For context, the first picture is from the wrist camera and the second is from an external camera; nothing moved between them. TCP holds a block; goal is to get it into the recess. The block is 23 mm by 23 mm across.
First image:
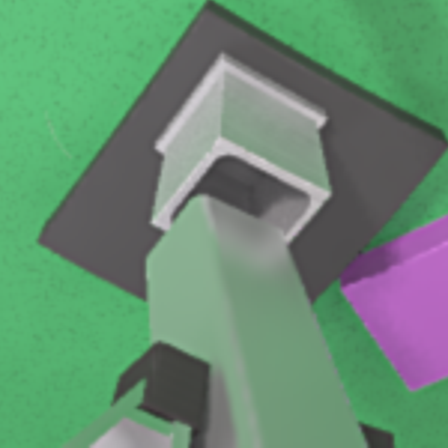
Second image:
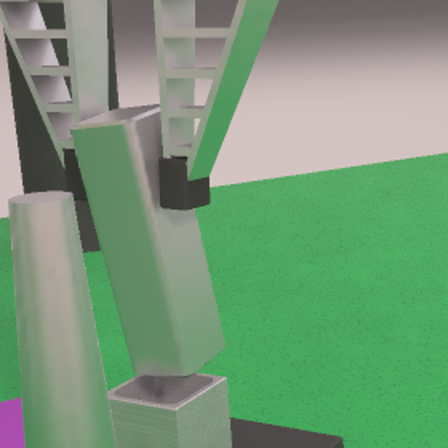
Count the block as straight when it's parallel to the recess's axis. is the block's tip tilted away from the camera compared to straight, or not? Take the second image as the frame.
yes
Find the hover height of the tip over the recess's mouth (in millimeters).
5.3 mm
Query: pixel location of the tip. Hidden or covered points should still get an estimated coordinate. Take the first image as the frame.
[214, 248]
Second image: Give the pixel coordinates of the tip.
[180, 361]
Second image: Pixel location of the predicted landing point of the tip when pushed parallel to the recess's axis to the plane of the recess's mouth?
[182, 377]
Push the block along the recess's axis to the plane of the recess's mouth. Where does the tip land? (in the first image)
[215, 234]
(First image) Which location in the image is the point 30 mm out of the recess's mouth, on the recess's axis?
[239, 297]
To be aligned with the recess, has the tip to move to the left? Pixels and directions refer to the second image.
yes
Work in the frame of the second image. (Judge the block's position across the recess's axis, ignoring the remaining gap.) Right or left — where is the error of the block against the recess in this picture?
Right
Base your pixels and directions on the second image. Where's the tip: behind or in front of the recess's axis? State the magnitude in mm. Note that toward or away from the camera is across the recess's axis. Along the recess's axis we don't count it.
behind, 6.1 mm
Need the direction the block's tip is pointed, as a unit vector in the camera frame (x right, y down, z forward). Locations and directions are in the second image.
[0.19, 0.92, 0.33]
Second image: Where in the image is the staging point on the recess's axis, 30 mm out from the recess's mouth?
[155, 291]
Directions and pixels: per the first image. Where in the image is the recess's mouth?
[240, 211]
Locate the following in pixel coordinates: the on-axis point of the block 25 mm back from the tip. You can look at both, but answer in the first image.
[229, 317]
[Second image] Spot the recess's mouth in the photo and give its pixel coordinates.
[163, 386]
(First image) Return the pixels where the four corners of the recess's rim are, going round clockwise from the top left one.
[223, 148], [318, 197], [256, 268], [163, 222]
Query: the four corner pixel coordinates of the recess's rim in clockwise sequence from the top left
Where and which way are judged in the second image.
[108, 394], [155, 368], [218, 378], [173, 405]
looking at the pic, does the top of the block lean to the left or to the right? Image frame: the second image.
left
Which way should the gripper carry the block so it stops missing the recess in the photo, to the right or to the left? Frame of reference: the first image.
It should carry it to the right.
